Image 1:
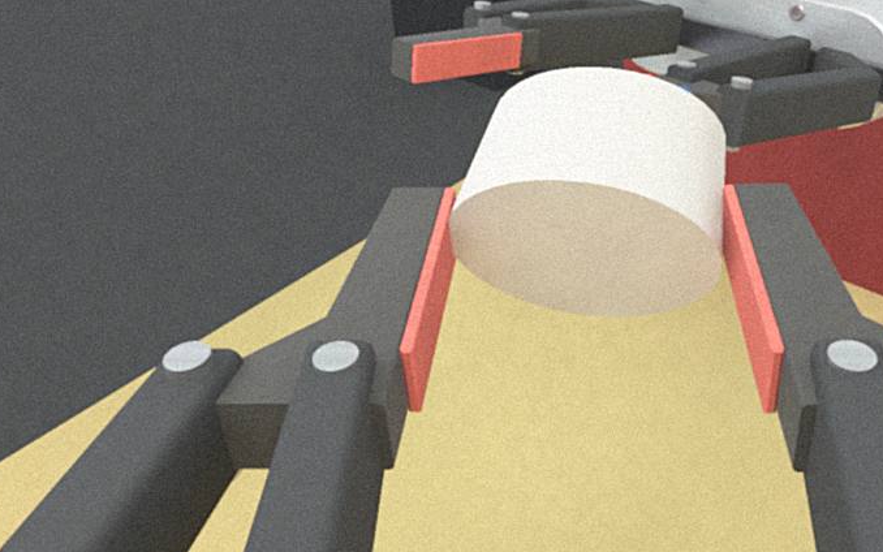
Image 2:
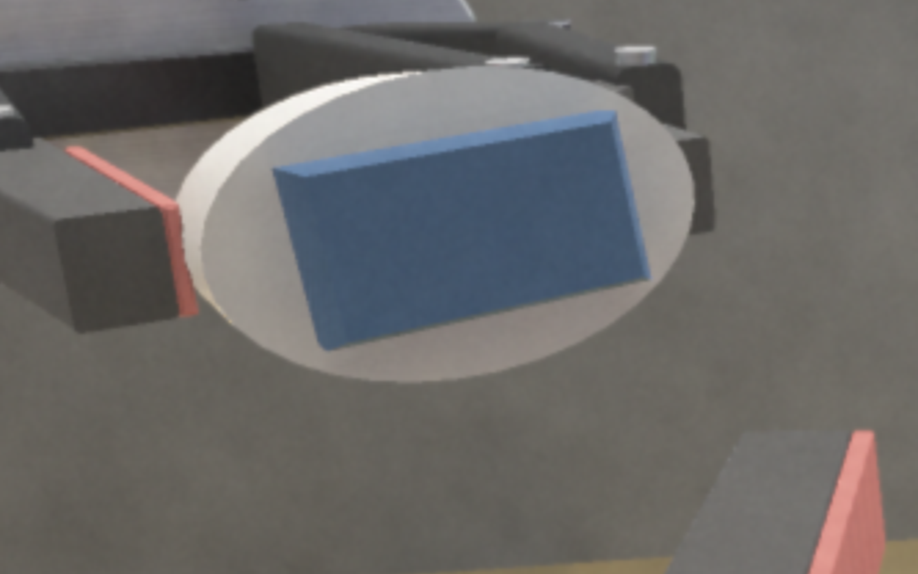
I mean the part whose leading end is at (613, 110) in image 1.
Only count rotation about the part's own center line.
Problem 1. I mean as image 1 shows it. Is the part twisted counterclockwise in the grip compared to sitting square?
No

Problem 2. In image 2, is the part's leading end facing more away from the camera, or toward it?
Toward
